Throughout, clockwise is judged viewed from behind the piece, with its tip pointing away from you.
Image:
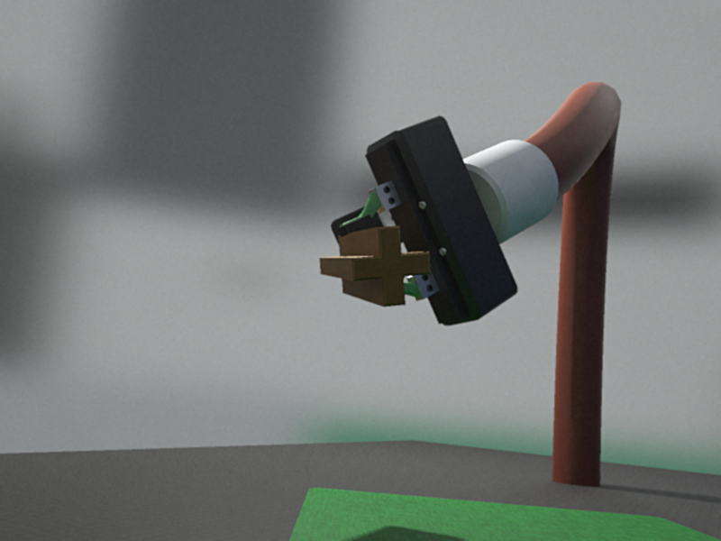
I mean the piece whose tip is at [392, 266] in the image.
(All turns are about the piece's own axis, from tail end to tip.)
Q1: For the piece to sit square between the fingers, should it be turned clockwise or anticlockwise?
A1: Clockwise

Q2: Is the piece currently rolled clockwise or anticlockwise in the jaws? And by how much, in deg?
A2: 19° anticlockwise
